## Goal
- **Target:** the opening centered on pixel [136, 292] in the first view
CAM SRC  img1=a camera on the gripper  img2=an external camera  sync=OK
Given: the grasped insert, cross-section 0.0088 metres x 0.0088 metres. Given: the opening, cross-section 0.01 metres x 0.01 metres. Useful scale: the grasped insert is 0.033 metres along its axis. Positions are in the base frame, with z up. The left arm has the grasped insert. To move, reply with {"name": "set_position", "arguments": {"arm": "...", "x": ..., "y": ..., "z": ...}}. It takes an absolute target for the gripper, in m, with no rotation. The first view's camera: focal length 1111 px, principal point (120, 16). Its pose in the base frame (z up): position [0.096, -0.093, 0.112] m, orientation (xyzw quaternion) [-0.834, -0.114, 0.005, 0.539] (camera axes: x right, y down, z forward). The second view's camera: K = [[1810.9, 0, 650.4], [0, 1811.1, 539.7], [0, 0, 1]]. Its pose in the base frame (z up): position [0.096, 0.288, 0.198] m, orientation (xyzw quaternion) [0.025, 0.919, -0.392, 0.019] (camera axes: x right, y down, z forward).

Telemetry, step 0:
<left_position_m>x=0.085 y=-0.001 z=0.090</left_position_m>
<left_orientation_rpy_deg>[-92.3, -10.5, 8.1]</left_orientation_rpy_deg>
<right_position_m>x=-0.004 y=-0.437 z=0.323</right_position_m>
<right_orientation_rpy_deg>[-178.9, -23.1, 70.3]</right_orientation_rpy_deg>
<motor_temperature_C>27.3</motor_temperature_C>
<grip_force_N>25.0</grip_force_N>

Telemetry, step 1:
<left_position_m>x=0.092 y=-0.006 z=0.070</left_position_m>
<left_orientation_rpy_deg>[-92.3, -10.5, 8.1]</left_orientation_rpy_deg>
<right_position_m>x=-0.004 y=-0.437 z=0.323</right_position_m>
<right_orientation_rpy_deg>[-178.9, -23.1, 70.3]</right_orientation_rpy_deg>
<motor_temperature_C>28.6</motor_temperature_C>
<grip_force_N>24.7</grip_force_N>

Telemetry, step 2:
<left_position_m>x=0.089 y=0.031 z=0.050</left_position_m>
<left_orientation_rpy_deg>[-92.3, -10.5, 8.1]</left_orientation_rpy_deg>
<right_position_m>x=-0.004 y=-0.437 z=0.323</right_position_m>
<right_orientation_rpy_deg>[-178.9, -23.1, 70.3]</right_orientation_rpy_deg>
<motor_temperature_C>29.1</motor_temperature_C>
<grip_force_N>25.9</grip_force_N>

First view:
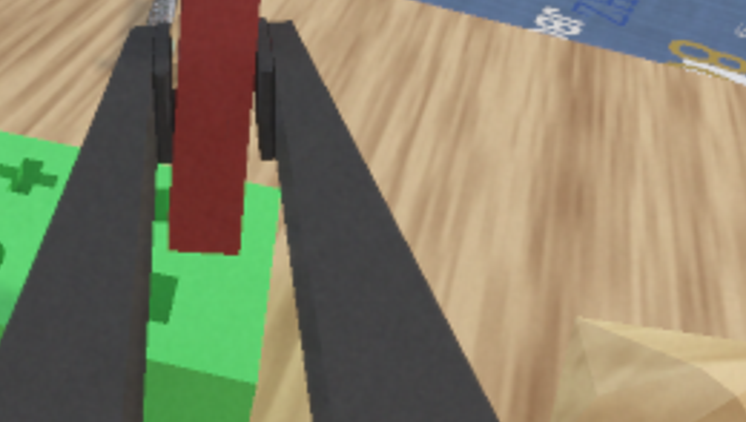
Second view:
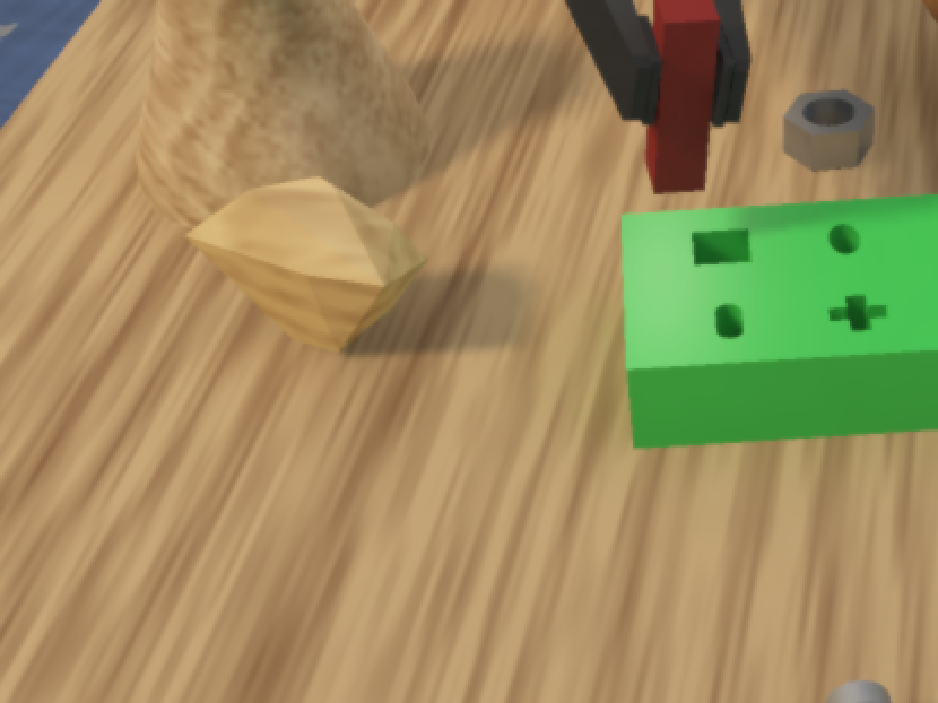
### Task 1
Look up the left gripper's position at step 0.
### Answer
x=0.085 y=-0.001 z=0.090
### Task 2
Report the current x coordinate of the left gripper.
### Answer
0.089 m
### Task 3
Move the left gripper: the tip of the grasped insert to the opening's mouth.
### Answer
{"name": "set_position", "arguments": {"arm": "left", "x": 0.082, "y": 0.034, "z": 0.037}}
